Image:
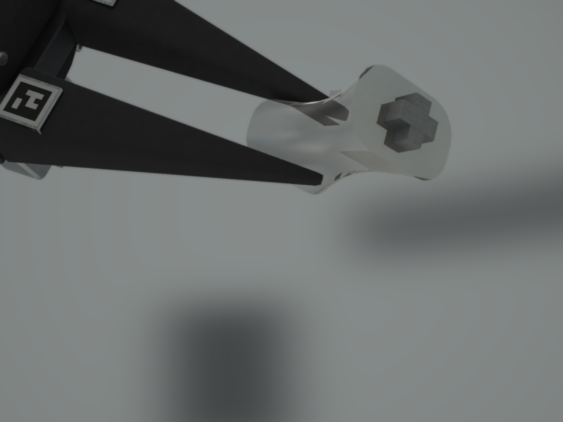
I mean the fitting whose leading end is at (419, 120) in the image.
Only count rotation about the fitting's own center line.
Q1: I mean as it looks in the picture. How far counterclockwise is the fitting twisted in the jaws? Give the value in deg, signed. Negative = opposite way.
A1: 9
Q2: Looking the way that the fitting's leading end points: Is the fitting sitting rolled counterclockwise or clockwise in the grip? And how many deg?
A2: clockwise, 9°
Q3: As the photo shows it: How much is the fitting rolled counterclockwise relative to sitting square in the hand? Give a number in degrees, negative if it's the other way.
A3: 9
